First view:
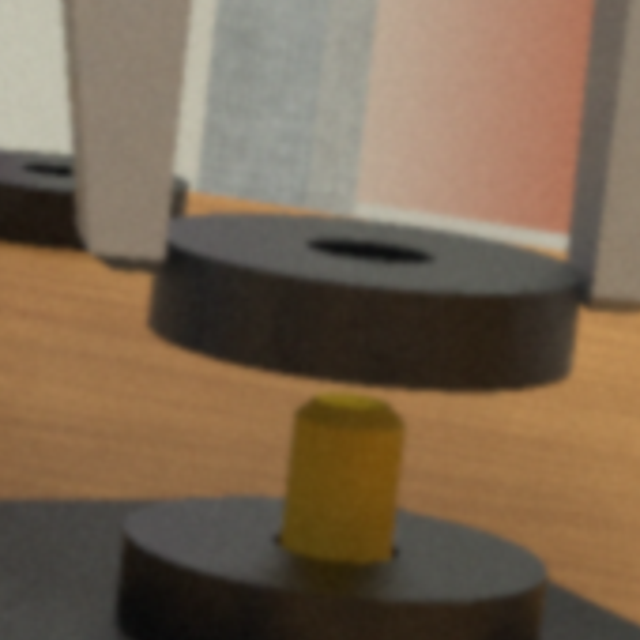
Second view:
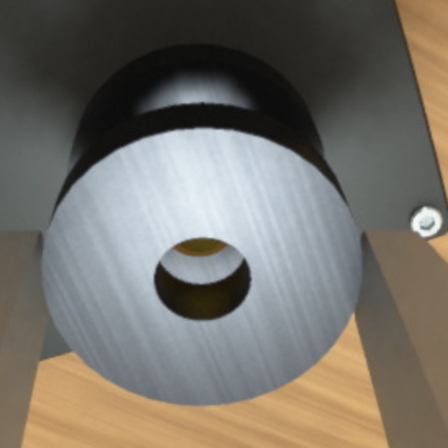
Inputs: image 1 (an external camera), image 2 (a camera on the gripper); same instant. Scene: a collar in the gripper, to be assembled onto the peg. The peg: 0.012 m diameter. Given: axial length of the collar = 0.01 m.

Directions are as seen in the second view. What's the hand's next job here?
It's lined up and straight, so push it straight on.
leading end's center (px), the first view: (359, 347)
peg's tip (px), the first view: (352, 400)
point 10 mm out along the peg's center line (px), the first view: (362, 308)
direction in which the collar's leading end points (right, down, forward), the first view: [-0.11, 0.99, 0.13]
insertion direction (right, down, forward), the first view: [-0.11, 0.99, 0.13]
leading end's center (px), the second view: (201, 244)
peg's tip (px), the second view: (199, 230)
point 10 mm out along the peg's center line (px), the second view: (200, 262)
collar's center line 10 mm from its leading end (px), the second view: (202, 279)
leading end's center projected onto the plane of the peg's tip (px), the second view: (200, 226)
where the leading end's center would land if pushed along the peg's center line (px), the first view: (353, 399)
